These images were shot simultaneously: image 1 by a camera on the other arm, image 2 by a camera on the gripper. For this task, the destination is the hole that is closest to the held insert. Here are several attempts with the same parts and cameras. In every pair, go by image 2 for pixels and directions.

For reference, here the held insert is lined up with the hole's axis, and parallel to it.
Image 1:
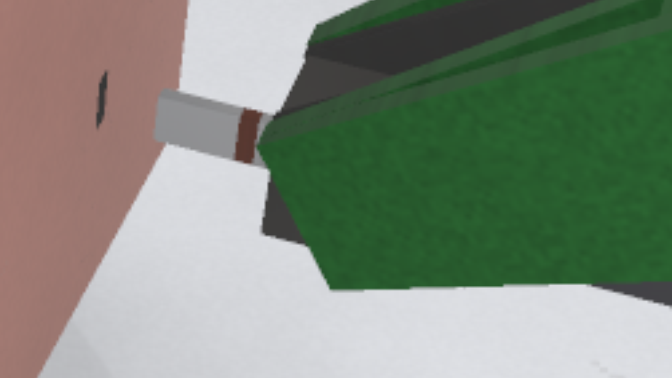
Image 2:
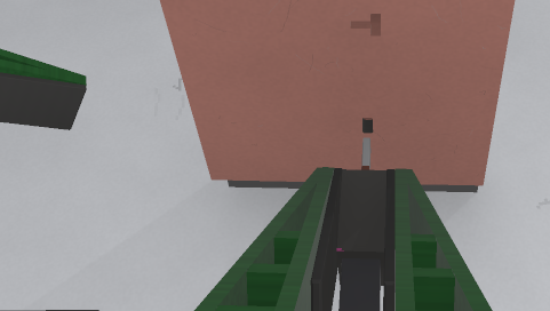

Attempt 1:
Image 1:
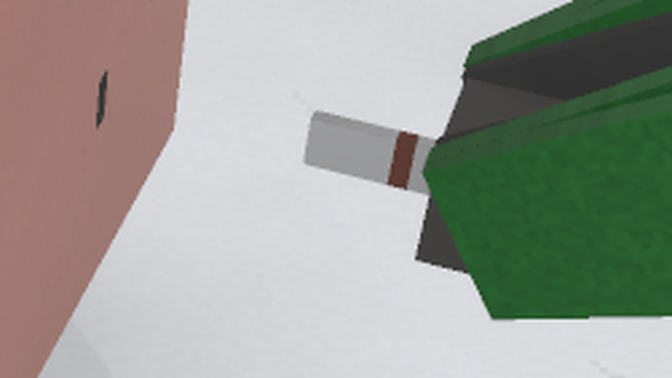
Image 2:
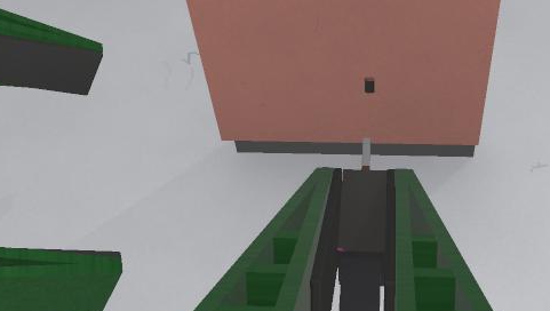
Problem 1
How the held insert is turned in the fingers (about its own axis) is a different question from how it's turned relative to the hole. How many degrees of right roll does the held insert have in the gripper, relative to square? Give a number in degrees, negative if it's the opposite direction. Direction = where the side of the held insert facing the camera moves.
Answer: 1
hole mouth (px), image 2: (369, 85)
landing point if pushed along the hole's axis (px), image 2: (369, 80)
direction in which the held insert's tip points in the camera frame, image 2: [0.04, -0.72, 0.70]
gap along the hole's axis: 15.1 mm

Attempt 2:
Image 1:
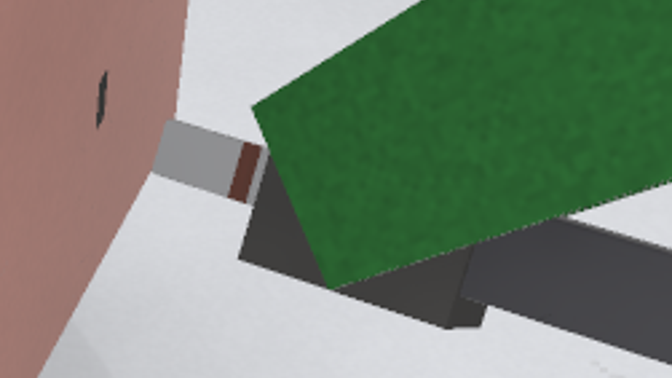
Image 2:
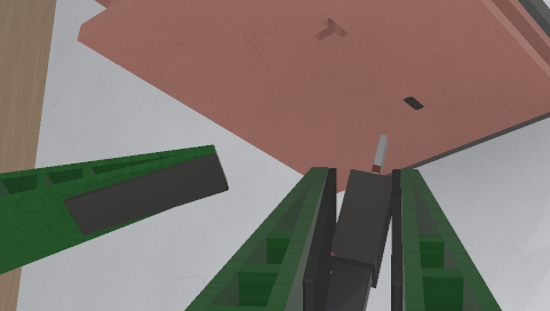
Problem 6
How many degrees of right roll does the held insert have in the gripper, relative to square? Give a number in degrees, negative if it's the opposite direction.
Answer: 0
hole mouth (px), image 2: (413, 103)
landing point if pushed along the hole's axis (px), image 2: (382, 110)
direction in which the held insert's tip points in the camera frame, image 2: [0.22, -0.79, 0.57]
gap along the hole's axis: 6.3 mm
